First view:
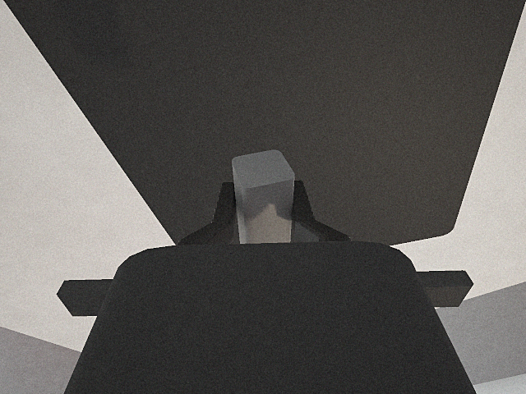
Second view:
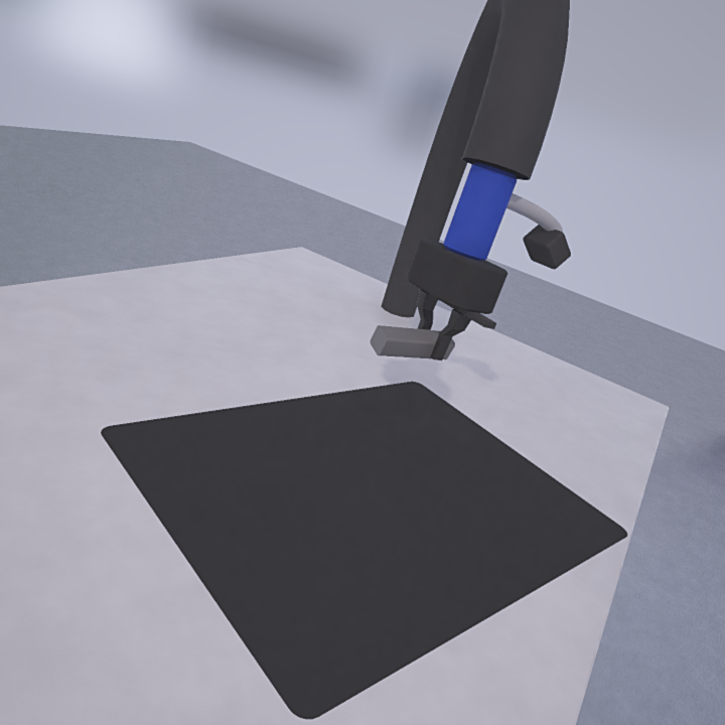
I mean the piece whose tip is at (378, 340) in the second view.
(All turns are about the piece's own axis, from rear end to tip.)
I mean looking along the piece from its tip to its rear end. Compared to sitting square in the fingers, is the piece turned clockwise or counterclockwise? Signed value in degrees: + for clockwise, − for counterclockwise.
+16
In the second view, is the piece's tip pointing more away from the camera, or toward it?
toward
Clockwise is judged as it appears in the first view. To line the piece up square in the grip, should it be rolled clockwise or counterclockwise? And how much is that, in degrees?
16° clockwise
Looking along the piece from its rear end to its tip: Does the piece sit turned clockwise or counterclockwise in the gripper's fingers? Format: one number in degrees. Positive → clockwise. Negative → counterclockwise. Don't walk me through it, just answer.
-16
